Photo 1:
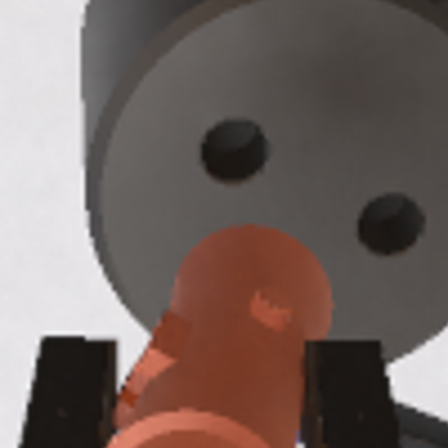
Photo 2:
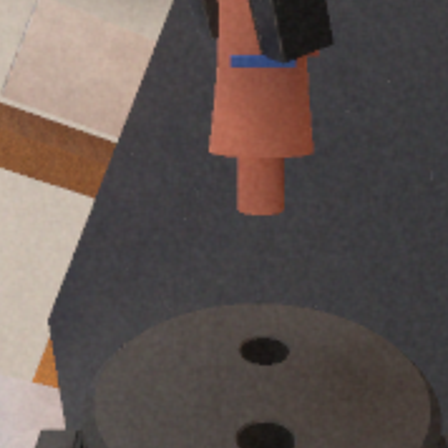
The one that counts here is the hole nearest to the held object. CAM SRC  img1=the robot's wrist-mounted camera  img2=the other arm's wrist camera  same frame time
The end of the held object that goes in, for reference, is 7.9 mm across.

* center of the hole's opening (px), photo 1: (234, 151)
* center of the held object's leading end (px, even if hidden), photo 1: (262, 267)
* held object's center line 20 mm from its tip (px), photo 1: (241, 339)
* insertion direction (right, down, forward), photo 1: [-0.13, -0.21, 0.97]
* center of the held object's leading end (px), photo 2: (260, 211)
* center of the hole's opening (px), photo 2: (264, 349)
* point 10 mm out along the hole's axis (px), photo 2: (266, 302)
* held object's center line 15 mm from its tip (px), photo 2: (261, 124)
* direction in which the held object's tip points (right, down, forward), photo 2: [-0.01, 1.00, 0.09]
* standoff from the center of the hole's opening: 2.88 cm
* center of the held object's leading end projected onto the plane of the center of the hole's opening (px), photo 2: (256, 352)
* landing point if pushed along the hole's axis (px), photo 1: (235, 164)
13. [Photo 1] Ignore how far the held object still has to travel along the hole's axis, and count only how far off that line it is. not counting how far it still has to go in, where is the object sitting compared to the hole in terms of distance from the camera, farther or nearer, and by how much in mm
farther, 1.8 mm
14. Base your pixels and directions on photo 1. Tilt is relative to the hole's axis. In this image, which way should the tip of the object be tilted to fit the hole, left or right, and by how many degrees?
Left, 11 degrees
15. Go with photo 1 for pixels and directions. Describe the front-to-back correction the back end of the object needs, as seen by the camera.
Leaning away from the camera
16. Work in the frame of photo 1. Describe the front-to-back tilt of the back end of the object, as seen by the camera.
Leaning toward the camera
